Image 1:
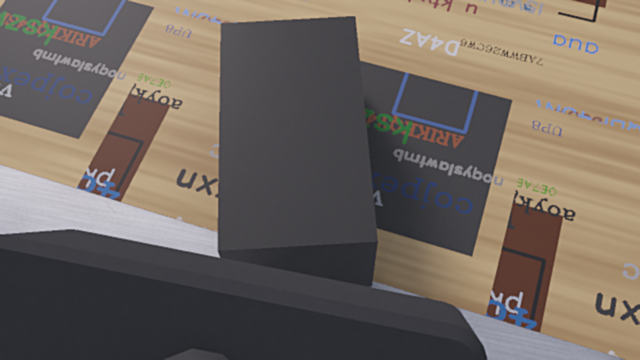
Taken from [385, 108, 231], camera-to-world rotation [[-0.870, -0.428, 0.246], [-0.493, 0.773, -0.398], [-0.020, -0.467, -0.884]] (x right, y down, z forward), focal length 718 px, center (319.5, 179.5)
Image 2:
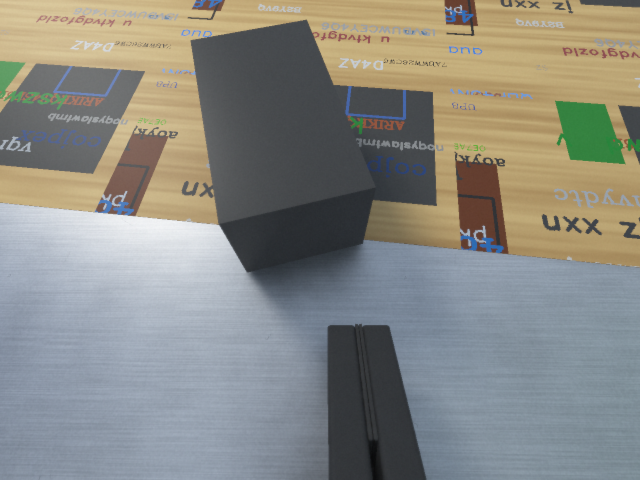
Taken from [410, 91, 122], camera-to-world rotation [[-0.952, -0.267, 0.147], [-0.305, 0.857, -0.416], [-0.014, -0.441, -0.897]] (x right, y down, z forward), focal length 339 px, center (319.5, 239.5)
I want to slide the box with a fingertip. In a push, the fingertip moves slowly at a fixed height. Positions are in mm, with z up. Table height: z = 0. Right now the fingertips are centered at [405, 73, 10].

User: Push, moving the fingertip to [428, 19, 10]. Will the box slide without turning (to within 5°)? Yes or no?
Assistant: No

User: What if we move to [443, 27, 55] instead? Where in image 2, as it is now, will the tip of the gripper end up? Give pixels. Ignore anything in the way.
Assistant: [282, 111]
